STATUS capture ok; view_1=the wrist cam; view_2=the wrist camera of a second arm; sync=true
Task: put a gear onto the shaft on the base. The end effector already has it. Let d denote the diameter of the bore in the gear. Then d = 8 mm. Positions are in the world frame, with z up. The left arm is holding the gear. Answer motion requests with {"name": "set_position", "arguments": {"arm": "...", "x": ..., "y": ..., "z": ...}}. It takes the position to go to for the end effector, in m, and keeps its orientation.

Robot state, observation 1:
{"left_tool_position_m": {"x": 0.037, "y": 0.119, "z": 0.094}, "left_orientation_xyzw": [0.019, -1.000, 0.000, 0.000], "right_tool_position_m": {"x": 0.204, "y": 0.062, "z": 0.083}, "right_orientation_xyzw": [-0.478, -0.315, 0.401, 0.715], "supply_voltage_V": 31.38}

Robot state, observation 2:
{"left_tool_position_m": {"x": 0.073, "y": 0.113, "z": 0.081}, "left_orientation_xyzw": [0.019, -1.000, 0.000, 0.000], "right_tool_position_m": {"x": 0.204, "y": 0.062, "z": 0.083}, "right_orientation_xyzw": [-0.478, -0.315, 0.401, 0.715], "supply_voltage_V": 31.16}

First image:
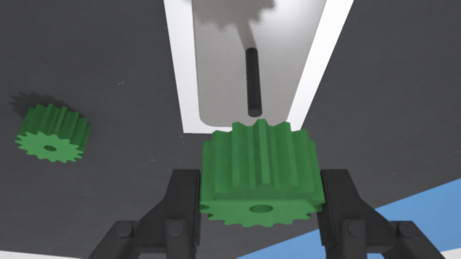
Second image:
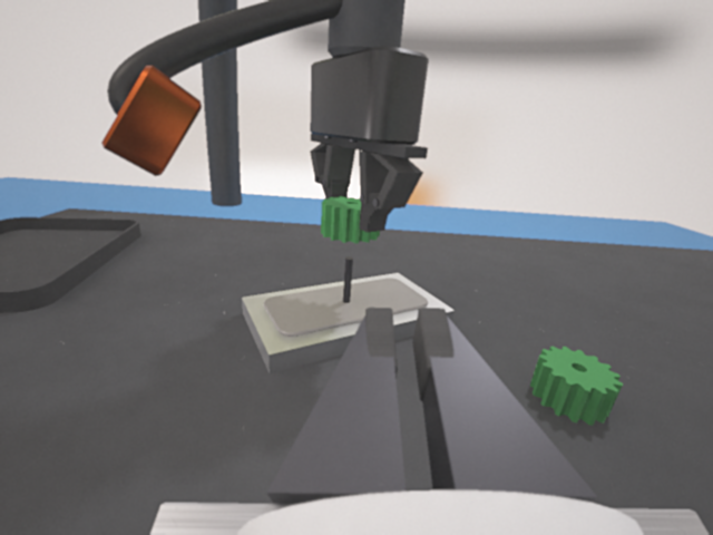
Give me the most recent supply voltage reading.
31.16 V
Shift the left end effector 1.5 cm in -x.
{"name": "set_position", "arguments": {"arm": "left", "x": 0.058, "y": 0.113, "z": 0.081}}
